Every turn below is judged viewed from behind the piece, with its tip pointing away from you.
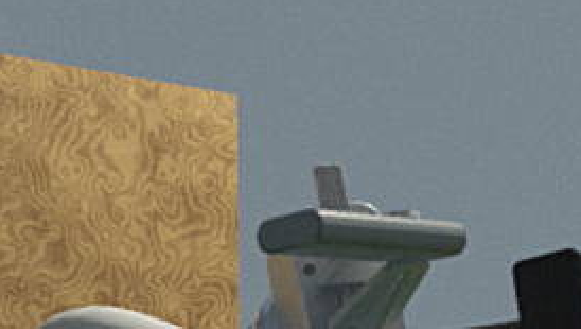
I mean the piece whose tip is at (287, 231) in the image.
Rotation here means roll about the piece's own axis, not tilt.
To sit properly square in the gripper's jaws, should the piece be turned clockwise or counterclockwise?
Clockwise

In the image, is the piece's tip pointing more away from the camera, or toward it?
Toward
